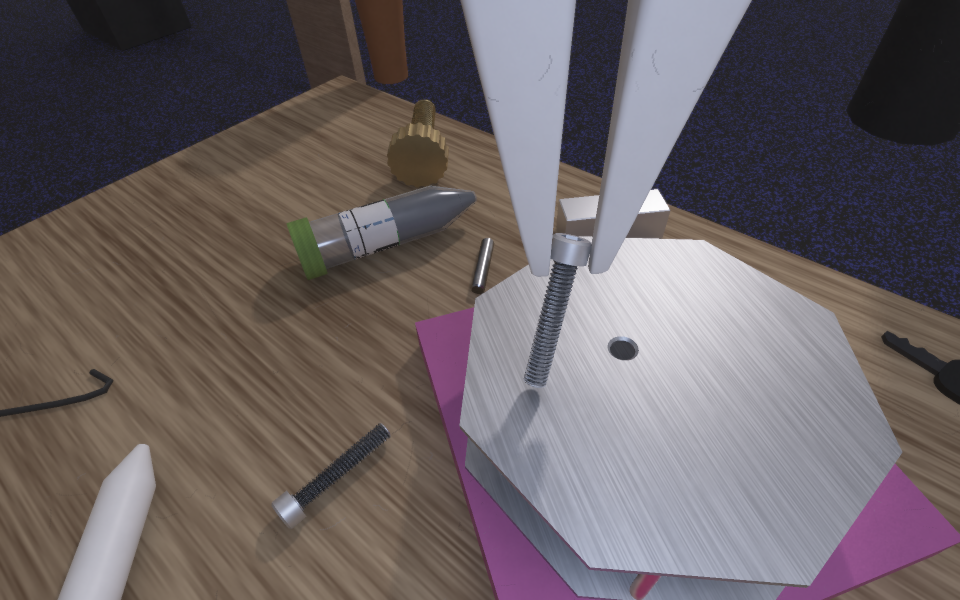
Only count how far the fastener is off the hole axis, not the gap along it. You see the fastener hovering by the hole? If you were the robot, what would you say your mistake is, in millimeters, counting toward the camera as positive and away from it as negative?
+25.2 mm

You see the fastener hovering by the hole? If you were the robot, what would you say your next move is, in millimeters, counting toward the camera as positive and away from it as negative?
-25.2 mm

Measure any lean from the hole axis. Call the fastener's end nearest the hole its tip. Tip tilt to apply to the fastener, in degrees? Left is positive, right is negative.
-5.1°

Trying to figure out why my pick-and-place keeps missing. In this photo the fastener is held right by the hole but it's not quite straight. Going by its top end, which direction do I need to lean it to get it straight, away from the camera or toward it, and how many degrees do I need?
Toward the camera, 31.9°

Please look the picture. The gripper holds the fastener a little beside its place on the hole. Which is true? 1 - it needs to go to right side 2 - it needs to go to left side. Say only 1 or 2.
1

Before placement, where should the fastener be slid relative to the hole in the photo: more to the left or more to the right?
It should be slid more to the right.

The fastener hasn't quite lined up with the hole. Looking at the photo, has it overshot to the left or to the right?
It has overshot to the left.
